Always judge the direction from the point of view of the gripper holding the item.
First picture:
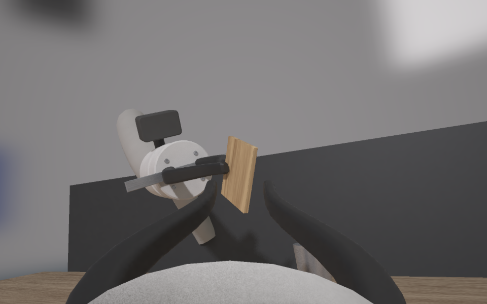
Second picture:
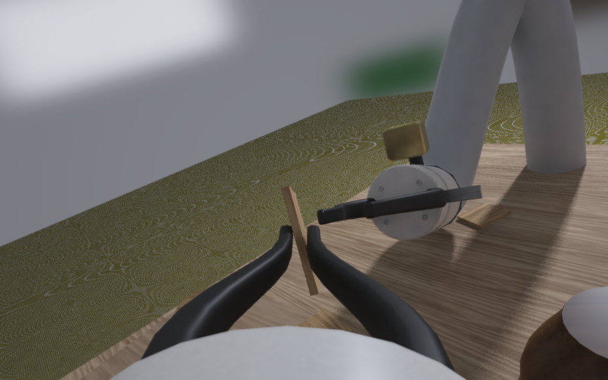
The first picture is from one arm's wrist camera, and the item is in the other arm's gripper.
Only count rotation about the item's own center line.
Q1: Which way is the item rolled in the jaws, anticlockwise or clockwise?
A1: Anticlockwise
